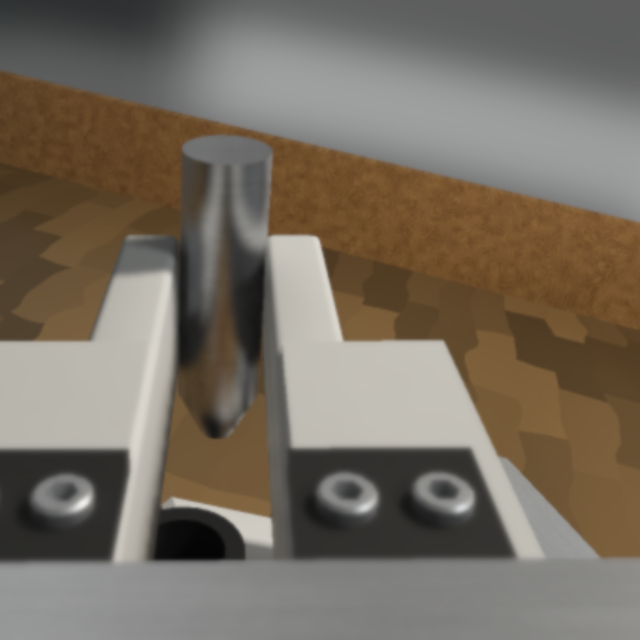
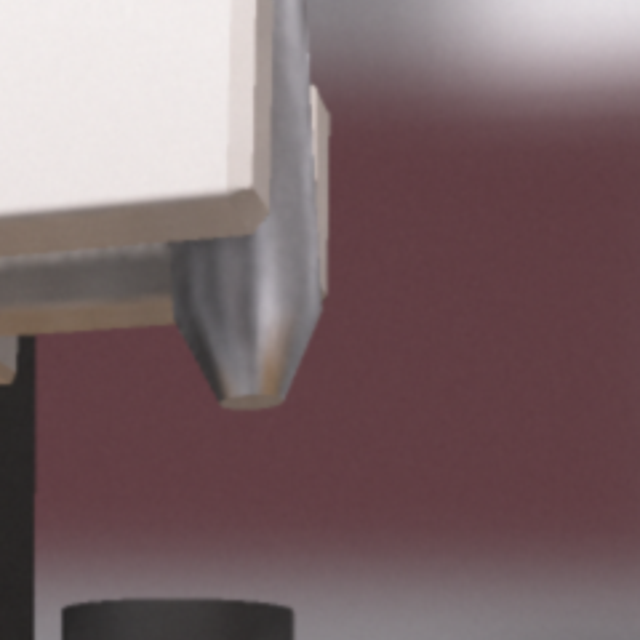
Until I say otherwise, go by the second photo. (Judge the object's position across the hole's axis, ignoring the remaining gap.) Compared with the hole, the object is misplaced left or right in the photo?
Right
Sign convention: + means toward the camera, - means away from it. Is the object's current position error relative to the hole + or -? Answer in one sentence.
The error is +.
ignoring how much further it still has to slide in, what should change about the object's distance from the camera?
make it farther
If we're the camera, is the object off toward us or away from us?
toward us
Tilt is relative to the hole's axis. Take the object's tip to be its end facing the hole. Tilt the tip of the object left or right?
Left
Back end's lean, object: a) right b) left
b
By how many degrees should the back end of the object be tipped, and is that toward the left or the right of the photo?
3°, toward the right.
